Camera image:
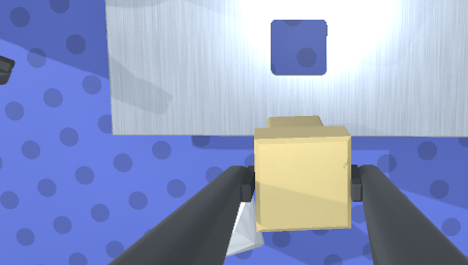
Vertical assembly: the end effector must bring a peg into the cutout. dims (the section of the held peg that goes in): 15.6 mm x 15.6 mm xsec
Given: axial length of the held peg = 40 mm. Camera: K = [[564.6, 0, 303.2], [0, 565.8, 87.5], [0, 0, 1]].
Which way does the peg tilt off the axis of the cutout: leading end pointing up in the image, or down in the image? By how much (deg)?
0°
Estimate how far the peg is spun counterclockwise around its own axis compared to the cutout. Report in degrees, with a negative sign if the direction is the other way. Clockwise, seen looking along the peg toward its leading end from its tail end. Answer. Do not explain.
1
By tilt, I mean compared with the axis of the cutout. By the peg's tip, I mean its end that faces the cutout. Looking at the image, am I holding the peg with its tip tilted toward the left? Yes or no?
Yes
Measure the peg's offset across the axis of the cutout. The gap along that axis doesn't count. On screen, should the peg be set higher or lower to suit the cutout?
higher
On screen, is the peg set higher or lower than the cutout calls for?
lower
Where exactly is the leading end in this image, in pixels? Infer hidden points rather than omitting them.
[294, 141]
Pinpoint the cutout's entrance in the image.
[298, 47]
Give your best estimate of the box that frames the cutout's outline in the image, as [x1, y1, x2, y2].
[270, 18, 327, 75]
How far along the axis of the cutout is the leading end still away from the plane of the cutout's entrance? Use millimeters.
Can't tell exactly from nearly end-on: probably 0 to 17 mm. A look from the side would help.
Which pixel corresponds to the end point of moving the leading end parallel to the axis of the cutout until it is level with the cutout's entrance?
[294, 136]
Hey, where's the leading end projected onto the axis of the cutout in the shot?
[298, 49]
